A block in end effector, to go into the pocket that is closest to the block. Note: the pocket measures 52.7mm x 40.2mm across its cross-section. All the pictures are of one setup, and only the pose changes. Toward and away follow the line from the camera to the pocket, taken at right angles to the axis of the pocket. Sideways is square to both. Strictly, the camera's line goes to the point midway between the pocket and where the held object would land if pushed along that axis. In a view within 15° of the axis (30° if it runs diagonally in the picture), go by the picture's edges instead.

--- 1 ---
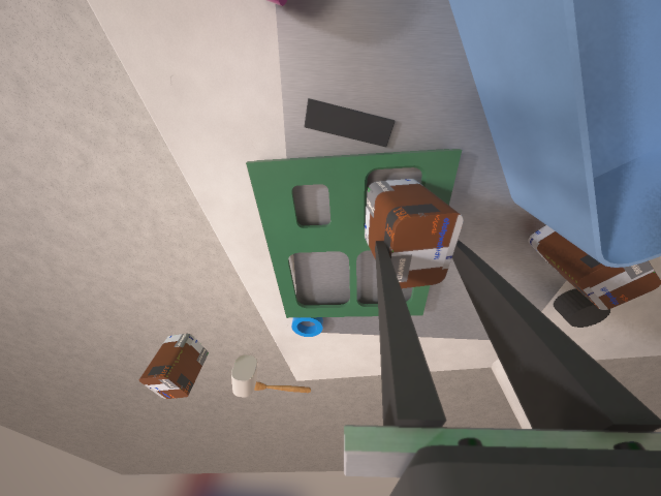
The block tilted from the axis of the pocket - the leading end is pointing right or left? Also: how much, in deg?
9° left

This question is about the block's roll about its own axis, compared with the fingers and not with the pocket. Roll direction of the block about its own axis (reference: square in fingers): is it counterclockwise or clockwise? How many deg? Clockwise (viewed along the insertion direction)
0°

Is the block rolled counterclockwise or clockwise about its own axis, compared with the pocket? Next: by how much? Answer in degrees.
2° clockwise

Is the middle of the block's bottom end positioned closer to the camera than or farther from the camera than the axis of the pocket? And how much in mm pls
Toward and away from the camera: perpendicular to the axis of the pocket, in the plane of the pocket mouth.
2.7 mm farther
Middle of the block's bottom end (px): (390, 212)
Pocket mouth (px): (392, 203)

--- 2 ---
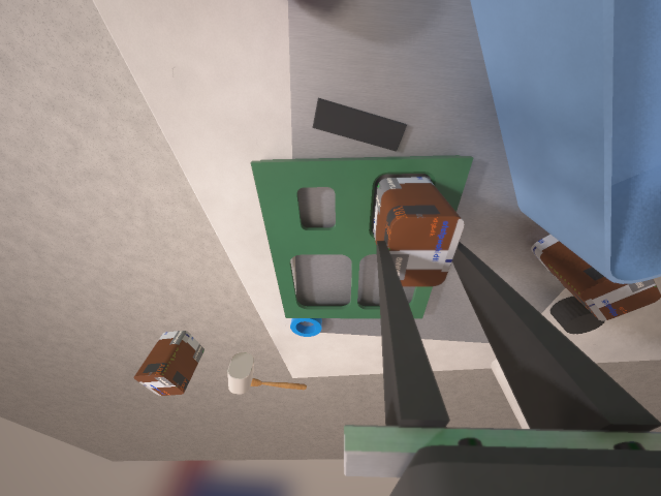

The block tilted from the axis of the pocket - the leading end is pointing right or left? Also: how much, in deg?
0°

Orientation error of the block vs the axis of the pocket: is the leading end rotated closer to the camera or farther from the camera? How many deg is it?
0°

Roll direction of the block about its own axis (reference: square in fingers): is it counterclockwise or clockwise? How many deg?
0°

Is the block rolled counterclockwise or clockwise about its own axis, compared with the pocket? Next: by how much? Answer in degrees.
0°

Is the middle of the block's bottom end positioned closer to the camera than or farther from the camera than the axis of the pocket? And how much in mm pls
0.8 mm farther
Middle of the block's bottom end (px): (400, 209)
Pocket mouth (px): (399, 209)

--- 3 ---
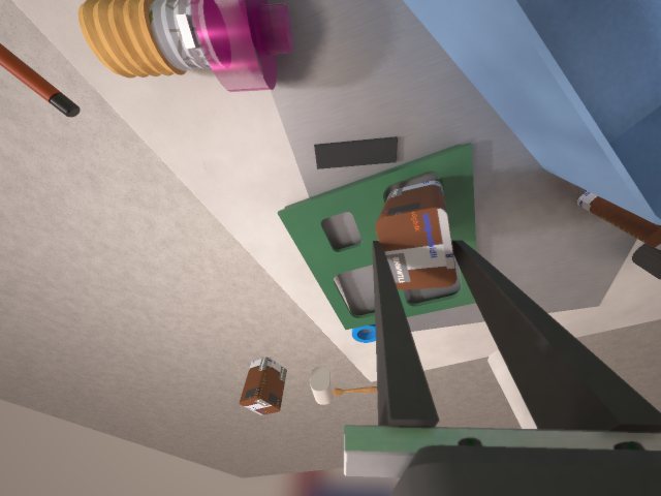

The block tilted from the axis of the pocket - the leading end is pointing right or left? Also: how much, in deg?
11° right

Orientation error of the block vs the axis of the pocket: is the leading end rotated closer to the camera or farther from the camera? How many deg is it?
16° farther

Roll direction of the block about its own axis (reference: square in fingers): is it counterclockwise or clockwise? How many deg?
18° counterclockwise

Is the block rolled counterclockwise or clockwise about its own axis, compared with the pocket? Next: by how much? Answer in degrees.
0°

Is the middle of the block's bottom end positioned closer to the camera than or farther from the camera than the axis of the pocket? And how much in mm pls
0.7 mm closer
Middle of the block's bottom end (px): (419, 217)
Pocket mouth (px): (416, 210)

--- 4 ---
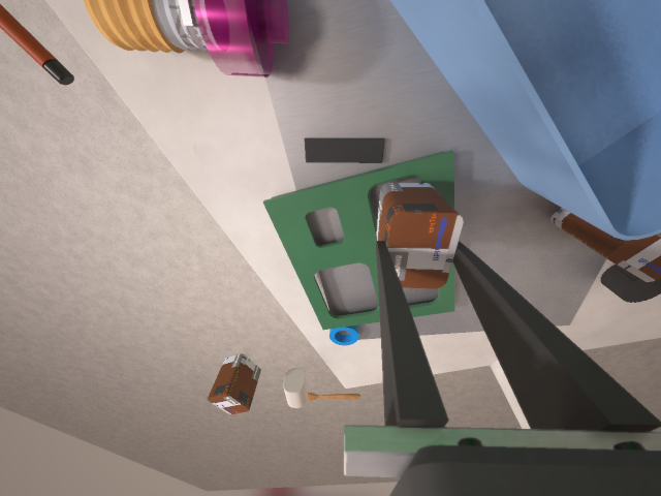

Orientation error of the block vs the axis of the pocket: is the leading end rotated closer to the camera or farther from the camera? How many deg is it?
4° farther

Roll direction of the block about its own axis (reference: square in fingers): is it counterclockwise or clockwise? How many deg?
0°

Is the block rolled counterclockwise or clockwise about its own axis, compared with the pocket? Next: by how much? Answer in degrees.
15° clockwise

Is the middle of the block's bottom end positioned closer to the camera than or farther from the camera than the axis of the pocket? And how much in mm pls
2.7 mm closer
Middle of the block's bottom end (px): (403, 215)
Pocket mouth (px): (398, 211)
